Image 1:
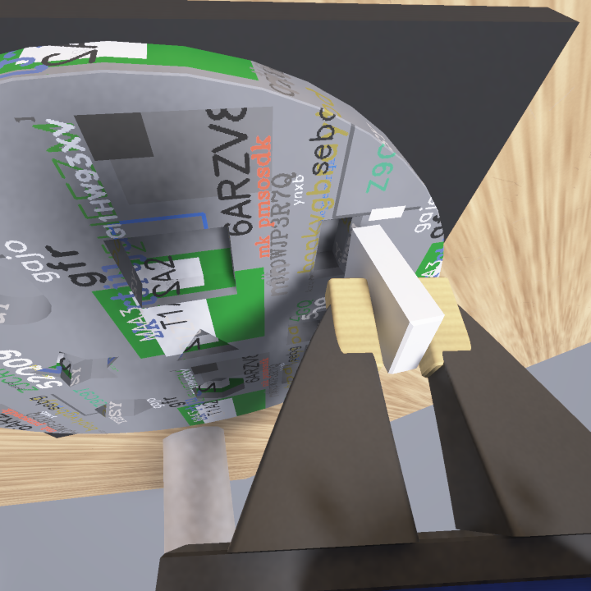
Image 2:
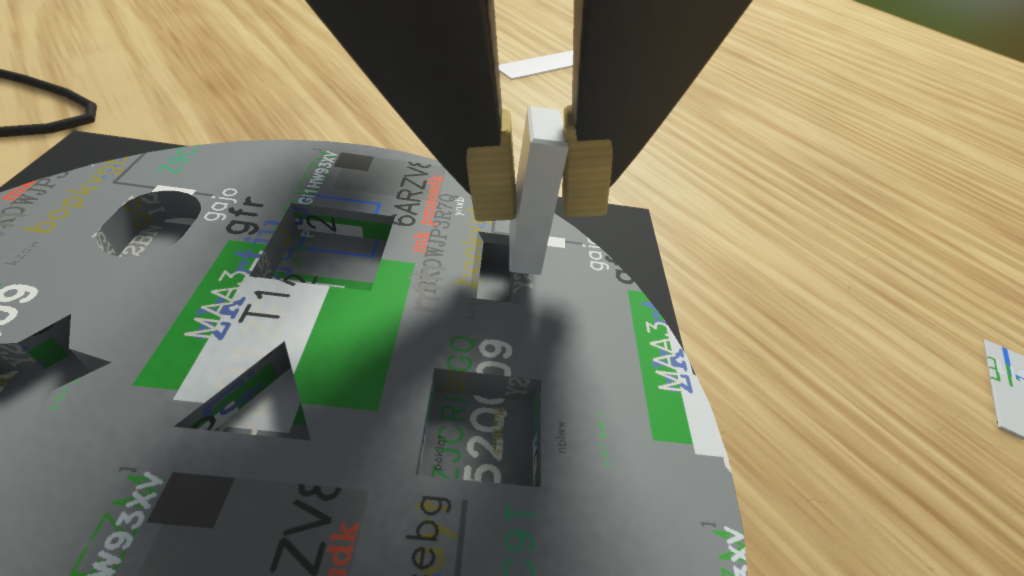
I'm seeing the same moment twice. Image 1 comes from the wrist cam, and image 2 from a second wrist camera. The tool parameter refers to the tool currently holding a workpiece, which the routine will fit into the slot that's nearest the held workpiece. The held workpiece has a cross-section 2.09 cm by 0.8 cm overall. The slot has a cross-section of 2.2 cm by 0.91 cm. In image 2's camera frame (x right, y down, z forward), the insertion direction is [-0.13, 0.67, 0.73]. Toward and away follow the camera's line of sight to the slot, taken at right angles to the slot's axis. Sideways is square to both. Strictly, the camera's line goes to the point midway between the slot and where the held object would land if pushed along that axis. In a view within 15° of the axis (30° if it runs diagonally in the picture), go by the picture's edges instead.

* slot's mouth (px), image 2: [497, 265]
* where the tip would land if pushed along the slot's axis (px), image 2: [521, 263]
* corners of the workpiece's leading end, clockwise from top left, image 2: [511, 230], [534, 233], [537, 274], [511, 272]
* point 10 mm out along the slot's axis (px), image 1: [343, 275]
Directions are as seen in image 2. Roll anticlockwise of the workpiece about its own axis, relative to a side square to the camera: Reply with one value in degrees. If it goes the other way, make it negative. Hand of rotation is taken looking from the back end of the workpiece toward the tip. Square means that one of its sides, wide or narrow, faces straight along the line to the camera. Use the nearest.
7
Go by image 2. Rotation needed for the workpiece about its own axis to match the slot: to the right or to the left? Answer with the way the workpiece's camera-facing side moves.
left
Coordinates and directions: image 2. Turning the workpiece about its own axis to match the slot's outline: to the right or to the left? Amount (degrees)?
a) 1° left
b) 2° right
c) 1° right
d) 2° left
d
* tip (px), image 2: [523, 251]
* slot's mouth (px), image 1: [333, 250]
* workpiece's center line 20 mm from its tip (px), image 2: [536, 183]
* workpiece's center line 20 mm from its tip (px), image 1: [387, 302]
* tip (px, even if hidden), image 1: [359, 254]
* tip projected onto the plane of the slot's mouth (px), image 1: [354, 243]
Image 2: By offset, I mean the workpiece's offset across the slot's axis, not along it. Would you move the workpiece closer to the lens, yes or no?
Yes
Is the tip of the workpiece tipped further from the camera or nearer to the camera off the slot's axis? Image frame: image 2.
nearer
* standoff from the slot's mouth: 4.5 mm
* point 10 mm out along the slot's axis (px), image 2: [502, 237]
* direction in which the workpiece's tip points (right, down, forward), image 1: [-0.24, -0.71, 0.66]
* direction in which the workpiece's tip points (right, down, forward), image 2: [-0.13, 0.76, 0.63]
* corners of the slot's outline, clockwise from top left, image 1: [324, 225], [354, 221], [340, 271], [315, 275]
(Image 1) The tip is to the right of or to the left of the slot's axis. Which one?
right
